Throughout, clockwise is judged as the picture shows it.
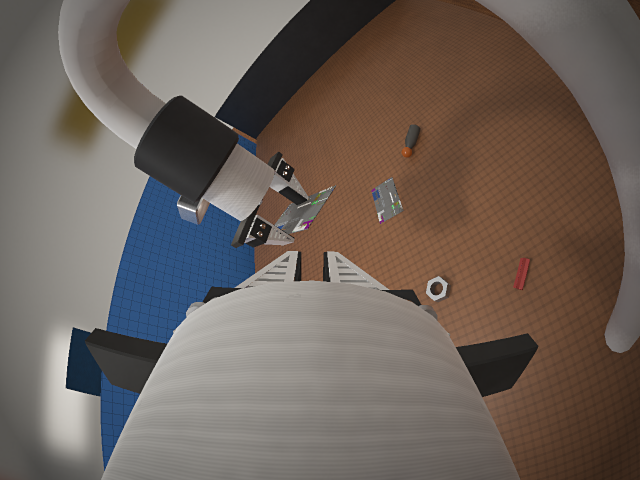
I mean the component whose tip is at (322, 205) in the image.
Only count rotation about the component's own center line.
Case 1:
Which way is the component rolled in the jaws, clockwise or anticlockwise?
Clockwise

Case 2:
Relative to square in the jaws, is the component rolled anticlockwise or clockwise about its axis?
Clockwise
